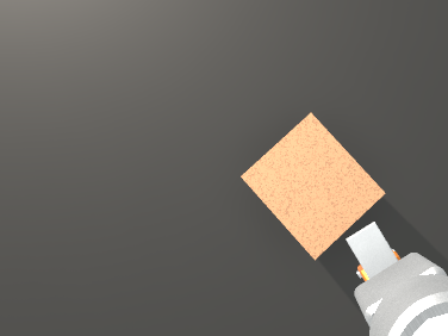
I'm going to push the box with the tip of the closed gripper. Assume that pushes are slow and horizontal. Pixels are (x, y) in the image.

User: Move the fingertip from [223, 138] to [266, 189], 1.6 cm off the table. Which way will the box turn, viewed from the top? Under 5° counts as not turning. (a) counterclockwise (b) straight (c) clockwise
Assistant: a
